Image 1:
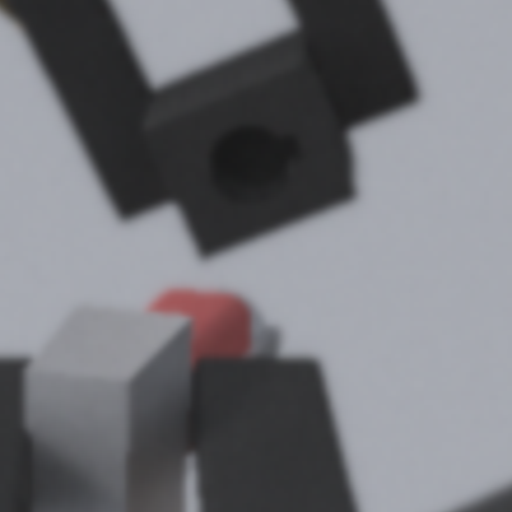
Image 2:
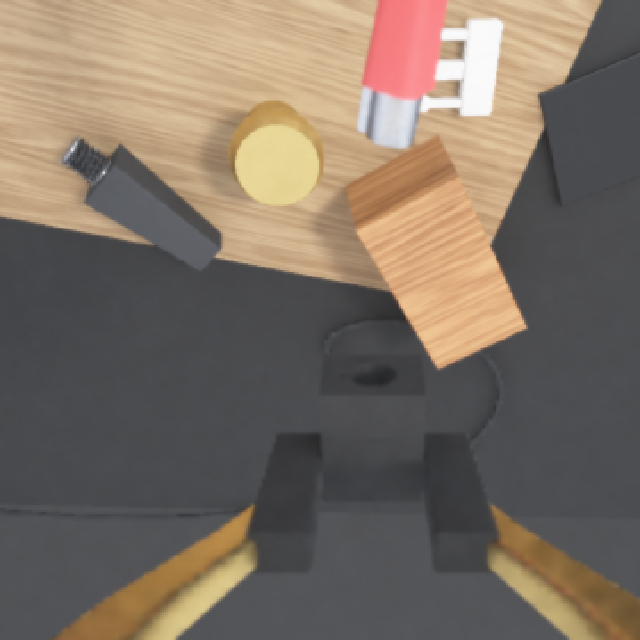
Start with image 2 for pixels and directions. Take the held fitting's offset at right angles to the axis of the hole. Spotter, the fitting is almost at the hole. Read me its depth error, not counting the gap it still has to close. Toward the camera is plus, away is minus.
-4.1 mm
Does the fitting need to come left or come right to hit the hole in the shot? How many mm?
Left, 2.6 mm
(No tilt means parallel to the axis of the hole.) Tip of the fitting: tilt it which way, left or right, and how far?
9° to the right
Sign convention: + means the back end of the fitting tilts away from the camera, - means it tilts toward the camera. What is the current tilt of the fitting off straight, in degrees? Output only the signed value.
-10
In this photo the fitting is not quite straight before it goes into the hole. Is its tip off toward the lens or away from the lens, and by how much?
Away from the lens, 10°
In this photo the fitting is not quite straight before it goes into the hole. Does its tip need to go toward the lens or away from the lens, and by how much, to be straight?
Toward the lens, 10°
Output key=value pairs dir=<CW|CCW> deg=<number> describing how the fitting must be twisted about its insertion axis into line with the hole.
dir=CCW deg=25
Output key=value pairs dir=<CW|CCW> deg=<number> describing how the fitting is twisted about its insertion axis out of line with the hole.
dir=CW deg=25
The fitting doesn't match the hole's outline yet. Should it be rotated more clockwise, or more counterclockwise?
It should be rotated more counterclockwise.
